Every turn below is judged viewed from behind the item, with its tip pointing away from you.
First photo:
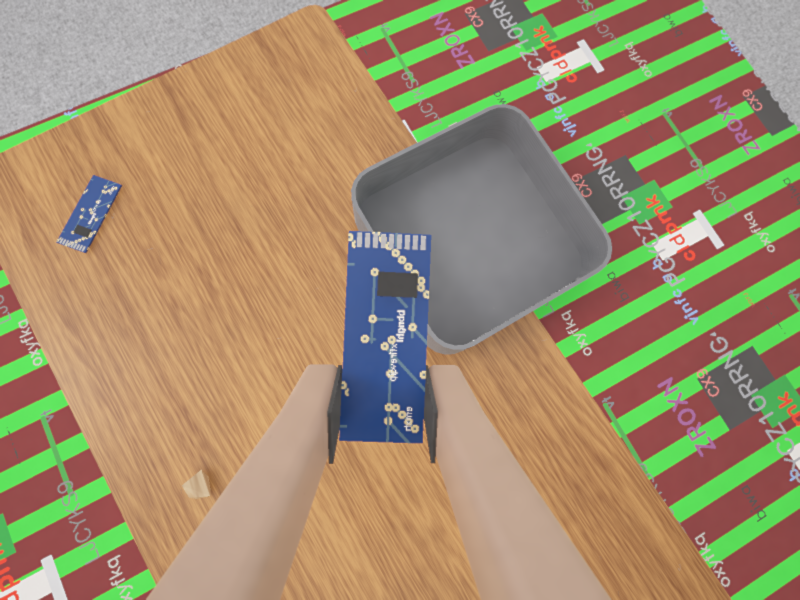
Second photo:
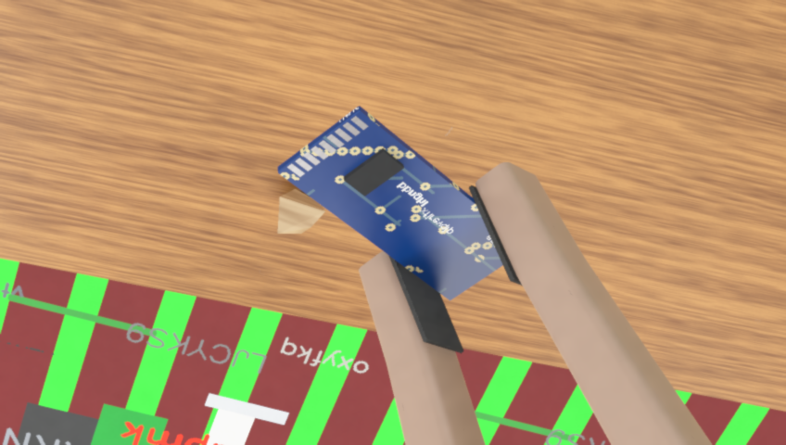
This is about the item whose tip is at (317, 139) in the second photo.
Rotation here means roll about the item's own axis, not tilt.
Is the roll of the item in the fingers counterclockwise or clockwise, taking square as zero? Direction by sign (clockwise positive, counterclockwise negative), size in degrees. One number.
0

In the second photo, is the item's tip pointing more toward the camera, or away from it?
toward
